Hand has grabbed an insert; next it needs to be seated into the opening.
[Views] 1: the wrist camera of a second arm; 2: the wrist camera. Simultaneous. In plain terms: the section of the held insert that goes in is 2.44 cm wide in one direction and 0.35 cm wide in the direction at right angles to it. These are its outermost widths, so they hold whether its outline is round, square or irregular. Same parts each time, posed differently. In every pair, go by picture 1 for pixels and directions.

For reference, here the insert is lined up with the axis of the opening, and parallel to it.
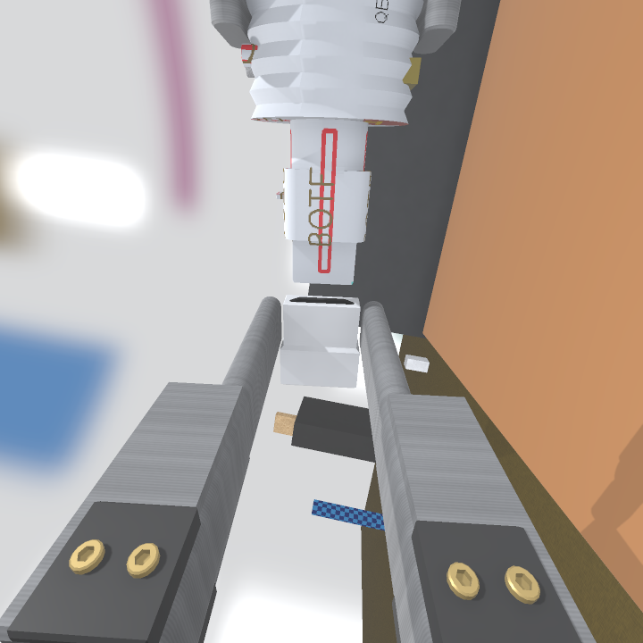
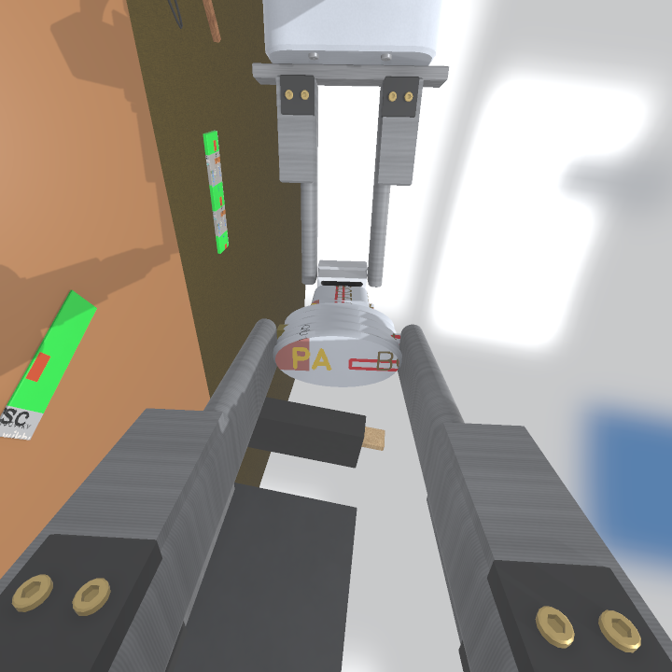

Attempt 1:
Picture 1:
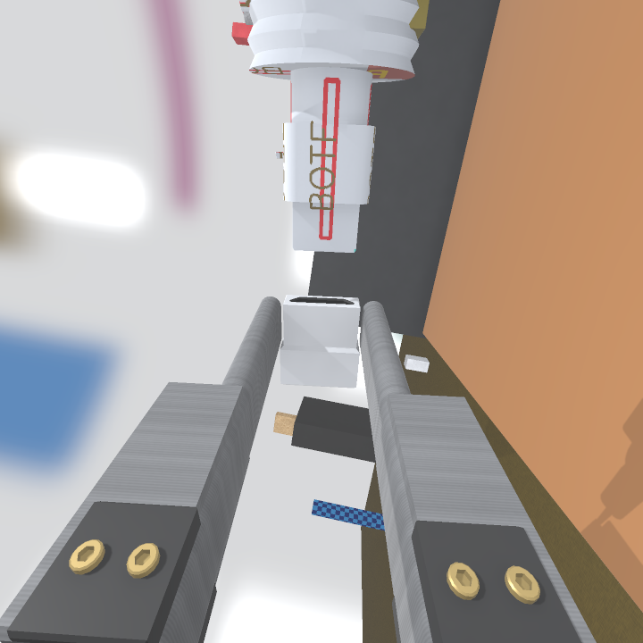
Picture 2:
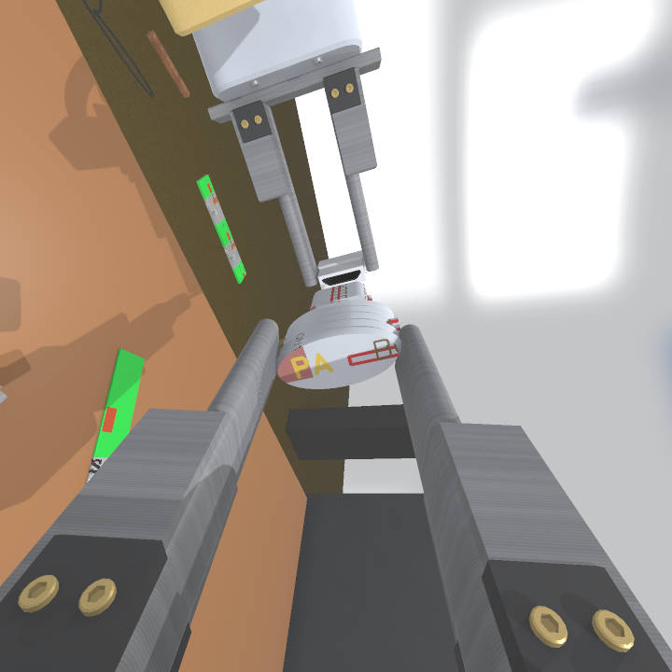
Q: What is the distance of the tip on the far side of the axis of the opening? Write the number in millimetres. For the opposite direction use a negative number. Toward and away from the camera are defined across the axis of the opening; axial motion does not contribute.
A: 0.4
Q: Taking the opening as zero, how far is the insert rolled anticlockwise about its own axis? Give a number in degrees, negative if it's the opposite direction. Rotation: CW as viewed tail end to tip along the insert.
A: 0
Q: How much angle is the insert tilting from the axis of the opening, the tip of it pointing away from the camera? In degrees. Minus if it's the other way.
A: 0

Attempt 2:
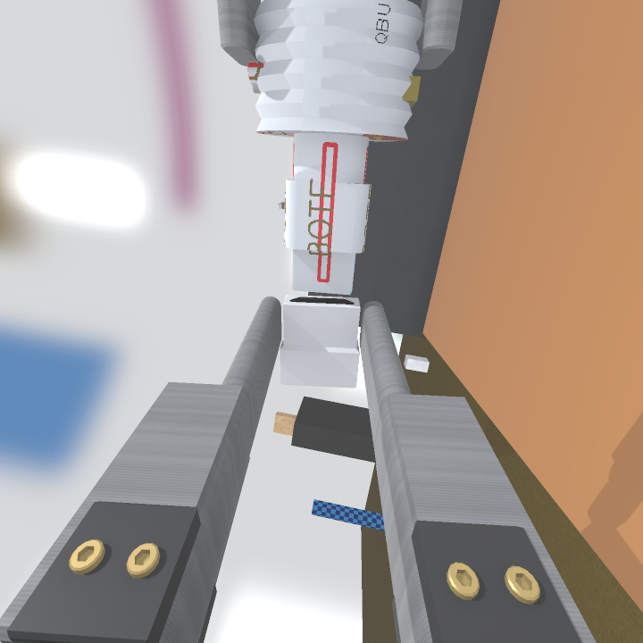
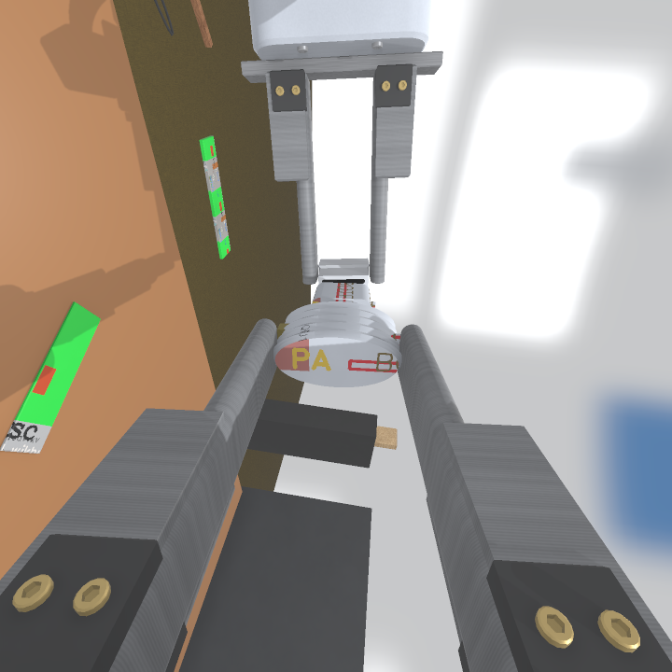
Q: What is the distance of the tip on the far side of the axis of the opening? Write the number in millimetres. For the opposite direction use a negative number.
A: 0.0
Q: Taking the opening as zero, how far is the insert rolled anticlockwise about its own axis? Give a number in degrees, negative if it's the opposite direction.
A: -3
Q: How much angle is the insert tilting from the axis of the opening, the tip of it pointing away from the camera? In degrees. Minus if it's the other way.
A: -2
